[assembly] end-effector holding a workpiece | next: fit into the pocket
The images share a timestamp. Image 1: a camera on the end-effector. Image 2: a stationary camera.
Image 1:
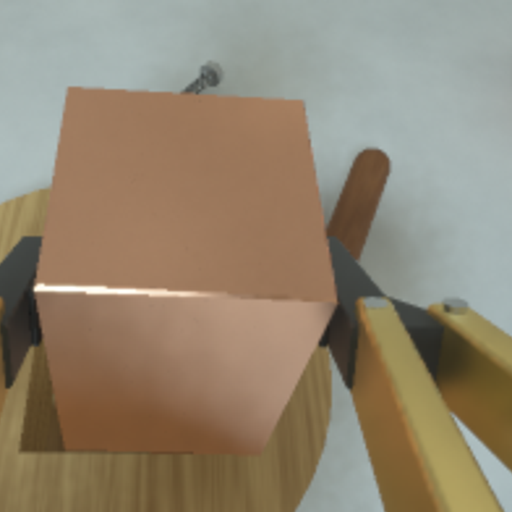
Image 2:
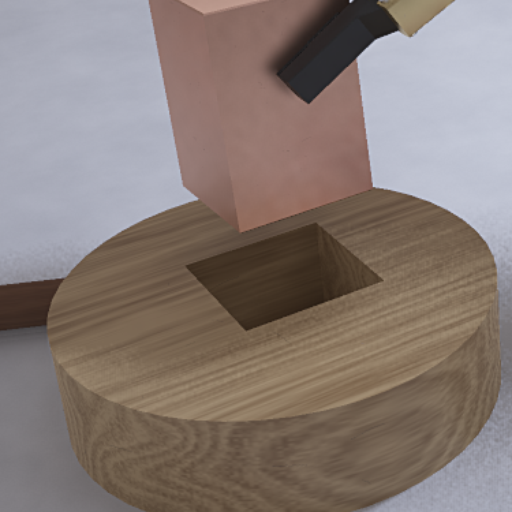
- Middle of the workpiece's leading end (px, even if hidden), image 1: (164, 363)
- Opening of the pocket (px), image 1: (112, 371)
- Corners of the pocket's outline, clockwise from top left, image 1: (41, 301), (192, 301), (194, 453), (18, 452)
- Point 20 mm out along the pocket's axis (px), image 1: (107, 346)
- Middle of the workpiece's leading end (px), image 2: (277, 188)
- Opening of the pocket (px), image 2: (283, 273)
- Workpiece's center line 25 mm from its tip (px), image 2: (268, 133)
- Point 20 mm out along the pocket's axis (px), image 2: (278, 230)
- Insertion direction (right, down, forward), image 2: [0.02, 0.90, 0.45]
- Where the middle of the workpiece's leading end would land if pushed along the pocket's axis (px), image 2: (283, 245)
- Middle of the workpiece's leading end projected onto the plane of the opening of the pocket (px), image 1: (165, 397)
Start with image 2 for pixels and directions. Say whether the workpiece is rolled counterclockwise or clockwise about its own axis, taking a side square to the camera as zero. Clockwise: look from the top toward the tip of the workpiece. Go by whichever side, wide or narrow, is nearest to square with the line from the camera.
Counterclockwise
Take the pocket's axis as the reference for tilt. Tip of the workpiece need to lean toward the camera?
No
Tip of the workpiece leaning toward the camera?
Yes
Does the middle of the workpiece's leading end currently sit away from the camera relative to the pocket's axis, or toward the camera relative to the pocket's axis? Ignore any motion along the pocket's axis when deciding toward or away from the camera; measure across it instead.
Away
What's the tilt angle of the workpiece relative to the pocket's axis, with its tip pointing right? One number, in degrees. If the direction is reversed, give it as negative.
2
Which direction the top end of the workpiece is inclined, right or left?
It is inclined to the left.
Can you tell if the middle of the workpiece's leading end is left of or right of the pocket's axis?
Right
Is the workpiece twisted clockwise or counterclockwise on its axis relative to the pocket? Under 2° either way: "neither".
neither
